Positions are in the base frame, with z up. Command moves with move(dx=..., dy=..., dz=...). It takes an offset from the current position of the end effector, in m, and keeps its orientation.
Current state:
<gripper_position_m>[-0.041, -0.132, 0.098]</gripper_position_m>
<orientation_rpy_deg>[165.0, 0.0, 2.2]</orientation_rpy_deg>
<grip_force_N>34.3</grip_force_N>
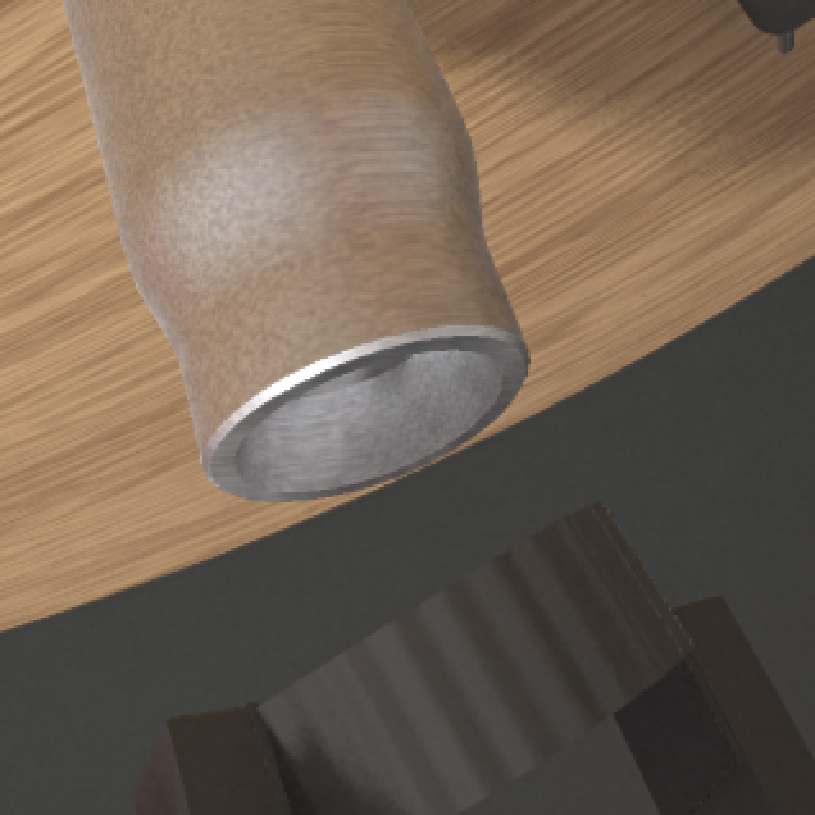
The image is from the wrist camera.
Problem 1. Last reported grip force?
34.3 N
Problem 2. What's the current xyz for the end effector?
[-0.041, -0.132, 0.098]
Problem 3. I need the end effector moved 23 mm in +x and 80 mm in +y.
move(dx=0.023, dy=0.080, dz=0.000)
